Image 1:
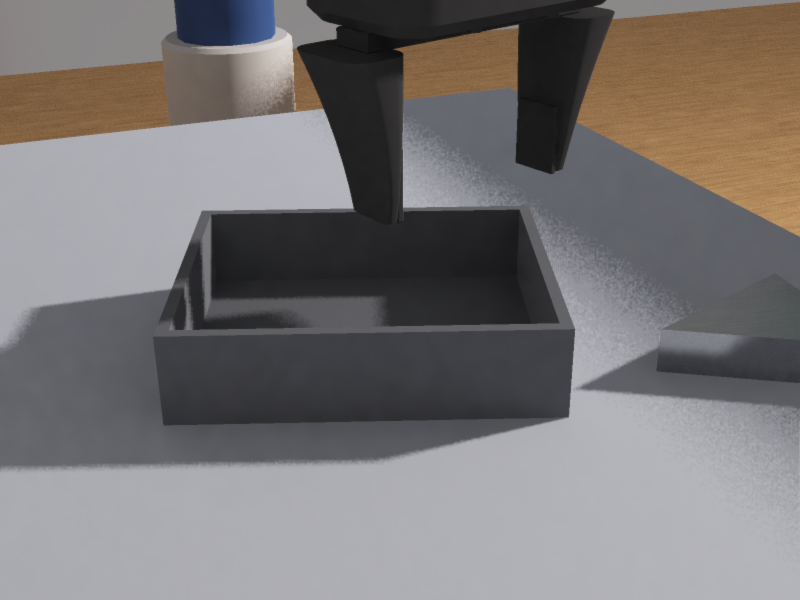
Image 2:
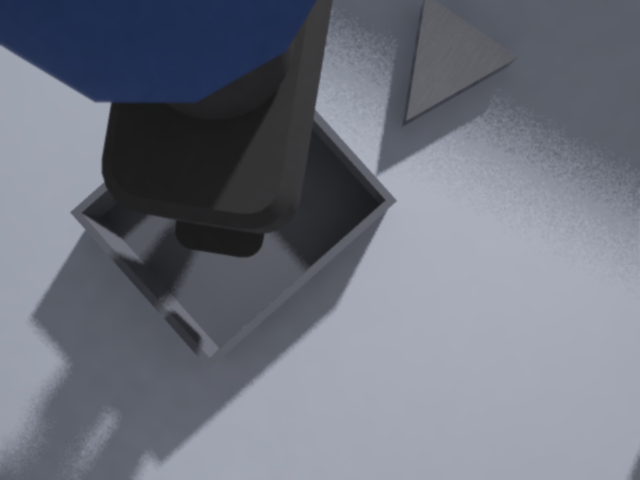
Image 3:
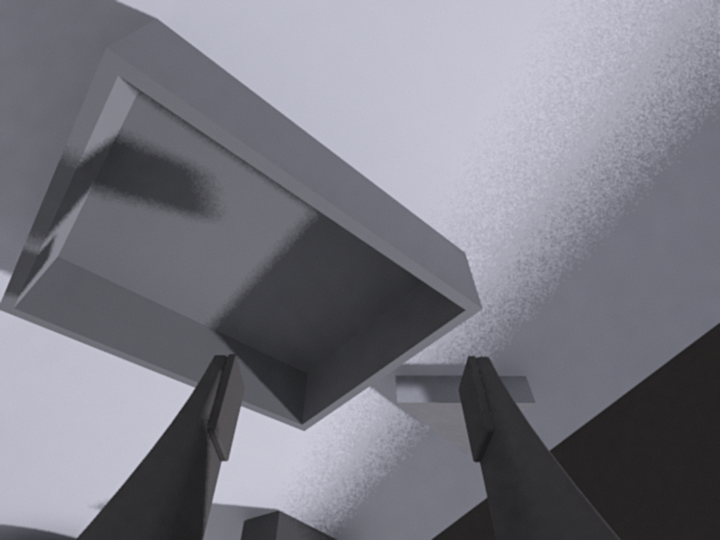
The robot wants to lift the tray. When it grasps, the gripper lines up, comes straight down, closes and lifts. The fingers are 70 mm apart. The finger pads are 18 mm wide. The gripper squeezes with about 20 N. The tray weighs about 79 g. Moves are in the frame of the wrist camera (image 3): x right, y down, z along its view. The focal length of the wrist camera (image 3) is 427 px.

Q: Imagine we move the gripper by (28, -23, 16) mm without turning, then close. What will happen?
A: It's held firmly, and lifts cleanly.

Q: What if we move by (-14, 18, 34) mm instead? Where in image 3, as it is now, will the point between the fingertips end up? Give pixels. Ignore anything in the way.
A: (318, 395)

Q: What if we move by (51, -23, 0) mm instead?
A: (512, 299)

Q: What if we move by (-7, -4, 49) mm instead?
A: (337, 336)

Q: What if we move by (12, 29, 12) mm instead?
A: (387, 447)
